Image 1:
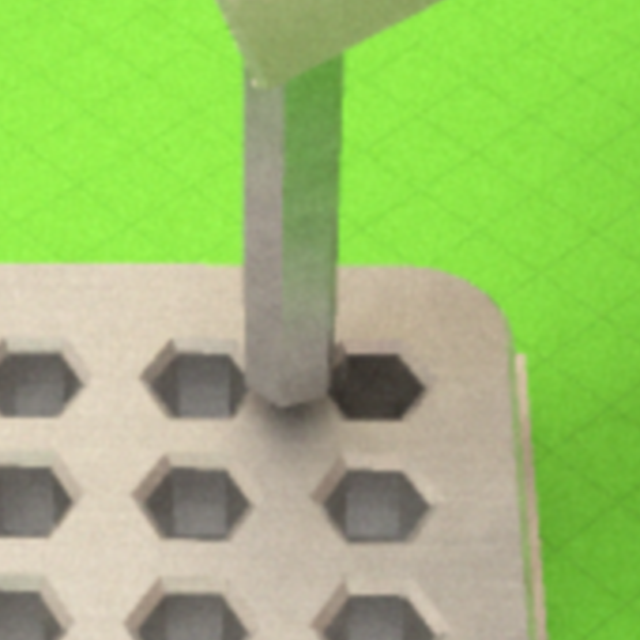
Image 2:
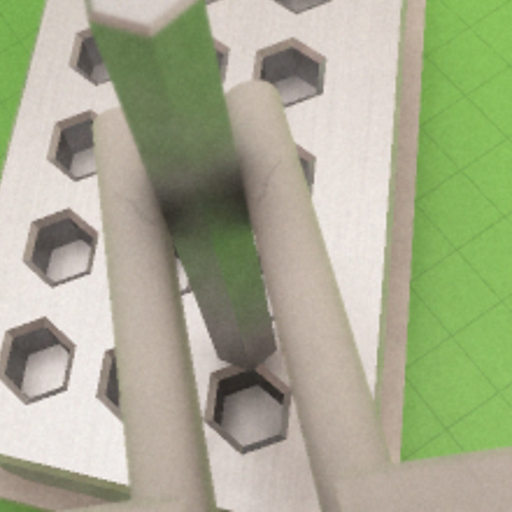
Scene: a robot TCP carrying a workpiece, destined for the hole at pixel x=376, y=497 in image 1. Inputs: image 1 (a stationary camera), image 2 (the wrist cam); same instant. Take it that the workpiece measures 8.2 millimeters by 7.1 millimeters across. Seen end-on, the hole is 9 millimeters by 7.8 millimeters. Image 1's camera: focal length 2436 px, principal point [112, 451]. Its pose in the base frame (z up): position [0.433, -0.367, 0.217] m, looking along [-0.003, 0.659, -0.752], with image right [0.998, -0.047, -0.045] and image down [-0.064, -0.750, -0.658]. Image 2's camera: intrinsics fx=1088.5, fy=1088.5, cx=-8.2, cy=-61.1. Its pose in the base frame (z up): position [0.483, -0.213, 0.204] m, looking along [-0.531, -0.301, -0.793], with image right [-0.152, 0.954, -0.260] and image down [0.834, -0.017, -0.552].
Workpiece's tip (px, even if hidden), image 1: [289, 377]
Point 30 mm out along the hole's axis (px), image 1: [391, 235]
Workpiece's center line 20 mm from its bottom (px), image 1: [291, 205]
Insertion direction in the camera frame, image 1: [0.04, 0.66, 0.75]
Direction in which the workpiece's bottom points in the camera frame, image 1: [0.04, 0.66, 0.75]
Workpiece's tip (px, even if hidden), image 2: [244, 338]
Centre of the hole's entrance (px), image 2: [137, 381]
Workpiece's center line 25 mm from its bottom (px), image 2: [225, 275]
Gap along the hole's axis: 1.5 mm
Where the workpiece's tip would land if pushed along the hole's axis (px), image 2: [245, 341]
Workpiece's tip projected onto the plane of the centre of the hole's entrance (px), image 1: [289, 389]
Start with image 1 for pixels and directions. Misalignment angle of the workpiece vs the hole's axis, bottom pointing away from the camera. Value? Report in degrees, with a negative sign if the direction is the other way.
0
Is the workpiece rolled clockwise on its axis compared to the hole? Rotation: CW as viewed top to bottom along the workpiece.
No
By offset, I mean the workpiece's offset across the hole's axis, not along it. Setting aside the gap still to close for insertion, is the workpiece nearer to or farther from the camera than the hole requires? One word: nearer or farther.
farther
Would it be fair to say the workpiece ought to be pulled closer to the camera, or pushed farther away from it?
pulled
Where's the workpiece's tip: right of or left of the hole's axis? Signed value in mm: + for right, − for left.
-7.7
